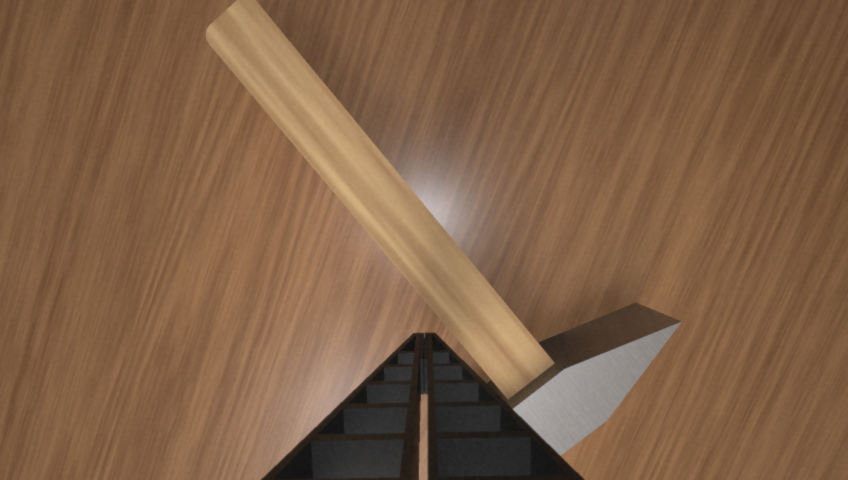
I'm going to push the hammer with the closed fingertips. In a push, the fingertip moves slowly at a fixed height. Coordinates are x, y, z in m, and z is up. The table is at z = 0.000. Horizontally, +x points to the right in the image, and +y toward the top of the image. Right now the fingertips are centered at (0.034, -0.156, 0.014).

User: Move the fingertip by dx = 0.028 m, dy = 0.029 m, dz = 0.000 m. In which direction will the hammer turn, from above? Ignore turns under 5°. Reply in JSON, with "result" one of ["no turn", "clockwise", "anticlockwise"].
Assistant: {"result": "clockwise"}

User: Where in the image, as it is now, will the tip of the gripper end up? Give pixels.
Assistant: (480, 289)

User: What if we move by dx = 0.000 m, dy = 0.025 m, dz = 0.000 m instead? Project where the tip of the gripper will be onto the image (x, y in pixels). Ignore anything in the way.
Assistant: (424, 298)

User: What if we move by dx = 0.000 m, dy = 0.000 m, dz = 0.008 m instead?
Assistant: (424, 354)

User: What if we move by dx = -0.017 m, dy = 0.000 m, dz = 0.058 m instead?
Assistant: (369, 421)
